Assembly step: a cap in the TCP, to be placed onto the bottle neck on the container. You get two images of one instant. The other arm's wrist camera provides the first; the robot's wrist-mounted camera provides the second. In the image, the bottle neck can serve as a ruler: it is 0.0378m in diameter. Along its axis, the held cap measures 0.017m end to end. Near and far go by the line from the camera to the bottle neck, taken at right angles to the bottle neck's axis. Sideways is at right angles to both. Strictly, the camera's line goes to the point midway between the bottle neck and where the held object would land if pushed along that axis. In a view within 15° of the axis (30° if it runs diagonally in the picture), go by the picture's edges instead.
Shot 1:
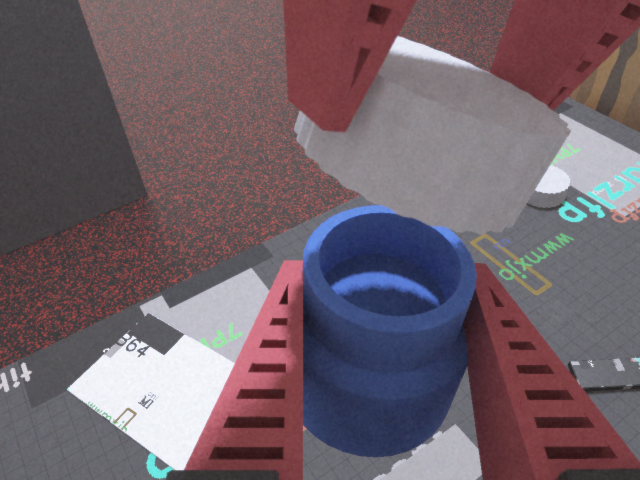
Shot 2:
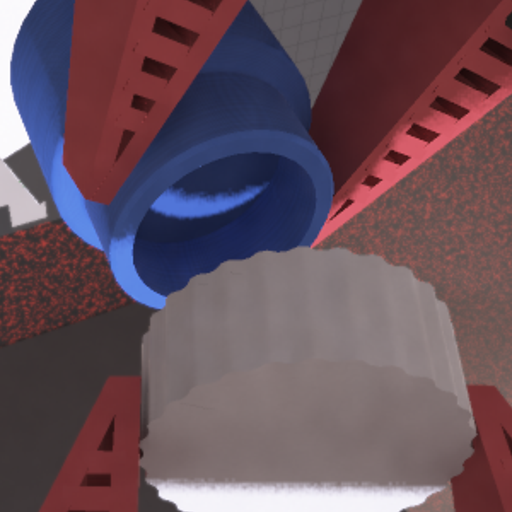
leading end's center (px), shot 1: (406, 164)
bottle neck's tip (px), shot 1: (389, 259)
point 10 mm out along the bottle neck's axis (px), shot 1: (396, 225)
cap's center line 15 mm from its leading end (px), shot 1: (442, 87)
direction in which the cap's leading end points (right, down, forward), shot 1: [-0.32, 0.80, 0.51]
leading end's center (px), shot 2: (295, 353)
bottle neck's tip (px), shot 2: (226, 231)
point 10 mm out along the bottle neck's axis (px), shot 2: (250, 276)
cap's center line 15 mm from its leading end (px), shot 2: (303, 443)
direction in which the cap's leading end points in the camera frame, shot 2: [0.00, -0.80, 0.60]
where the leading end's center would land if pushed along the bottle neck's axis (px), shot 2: (228, 231)
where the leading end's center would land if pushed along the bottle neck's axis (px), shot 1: (388, 260)
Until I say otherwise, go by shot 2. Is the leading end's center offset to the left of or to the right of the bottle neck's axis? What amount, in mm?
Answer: right, 0.3 mm
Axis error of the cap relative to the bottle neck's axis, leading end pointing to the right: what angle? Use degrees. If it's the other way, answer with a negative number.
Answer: 18
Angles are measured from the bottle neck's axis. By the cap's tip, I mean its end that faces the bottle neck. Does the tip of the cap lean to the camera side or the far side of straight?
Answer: It leans to the far side, by 8°.
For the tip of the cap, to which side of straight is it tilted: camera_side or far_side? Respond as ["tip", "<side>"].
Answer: ["tip", "far_side"]
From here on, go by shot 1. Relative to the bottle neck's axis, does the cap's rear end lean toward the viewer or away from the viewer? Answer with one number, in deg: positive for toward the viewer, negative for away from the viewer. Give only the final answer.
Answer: -15
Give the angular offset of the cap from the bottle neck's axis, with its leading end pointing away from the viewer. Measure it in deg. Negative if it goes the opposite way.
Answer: -15
